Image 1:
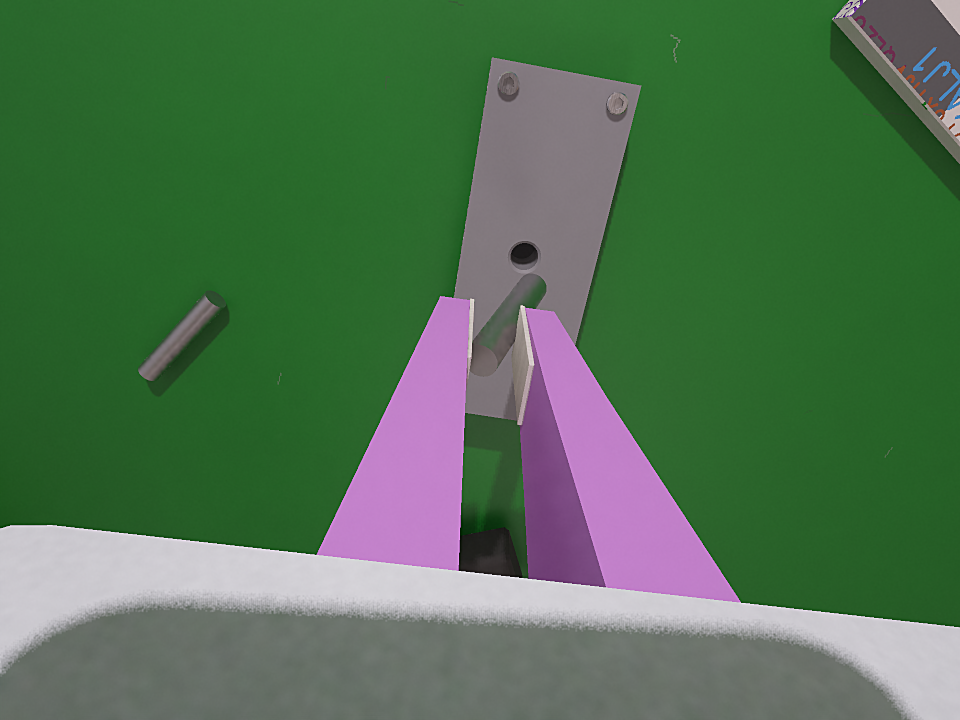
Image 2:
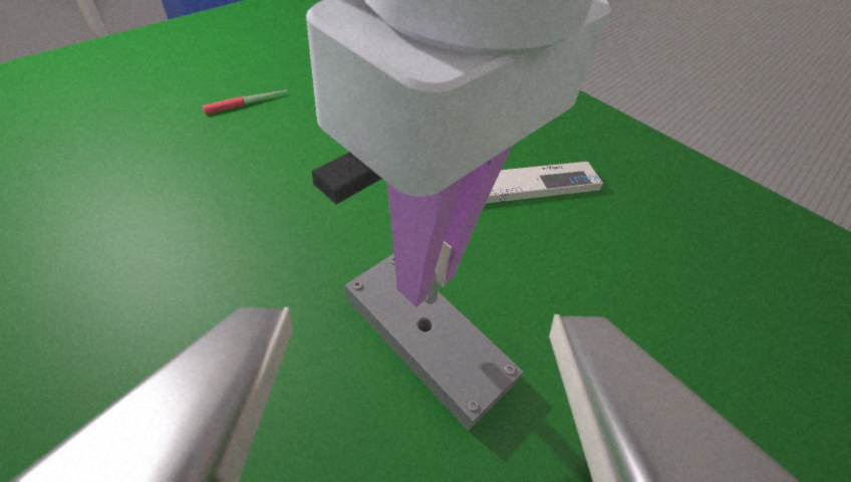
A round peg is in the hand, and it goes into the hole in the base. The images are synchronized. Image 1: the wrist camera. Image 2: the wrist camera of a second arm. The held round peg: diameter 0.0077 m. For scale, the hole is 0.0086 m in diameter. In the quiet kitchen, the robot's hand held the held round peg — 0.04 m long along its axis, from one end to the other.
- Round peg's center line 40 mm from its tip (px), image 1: (480, 360)
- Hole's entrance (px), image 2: (425, 324)
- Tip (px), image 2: (430, 297)
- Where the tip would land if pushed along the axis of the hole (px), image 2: (425, 324)
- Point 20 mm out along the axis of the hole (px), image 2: (428, 306)
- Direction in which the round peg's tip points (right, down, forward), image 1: [0.34, -0.48, 0.81]
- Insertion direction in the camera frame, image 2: [-0.09, 0.65, 0.76]
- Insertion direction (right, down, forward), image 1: [0.01, -0.42, 0.91]

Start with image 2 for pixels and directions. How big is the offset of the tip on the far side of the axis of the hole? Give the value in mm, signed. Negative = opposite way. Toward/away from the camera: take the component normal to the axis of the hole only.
0.3
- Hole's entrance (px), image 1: (524, 257)
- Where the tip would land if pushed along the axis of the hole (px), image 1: (525, 257)
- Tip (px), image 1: (532, 287)
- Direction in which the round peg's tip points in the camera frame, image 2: [0.04, 0.37, 0.93]

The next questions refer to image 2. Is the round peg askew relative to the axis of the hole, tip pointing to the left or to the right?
Right

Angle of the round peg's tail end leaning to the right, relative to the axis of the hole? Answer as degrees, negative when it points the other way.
-4

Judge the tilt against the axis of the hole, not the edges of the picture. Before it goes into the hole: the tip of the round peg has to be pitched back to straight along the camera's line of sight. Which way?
Toward the lens

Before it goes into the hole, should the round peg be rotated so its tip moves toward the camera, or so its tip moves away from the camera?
It should be rotated so its tip moves toward the camera.
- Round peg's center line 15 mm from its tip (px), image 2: (429, 289)
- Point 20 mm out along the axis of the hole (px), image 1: (528, 276)
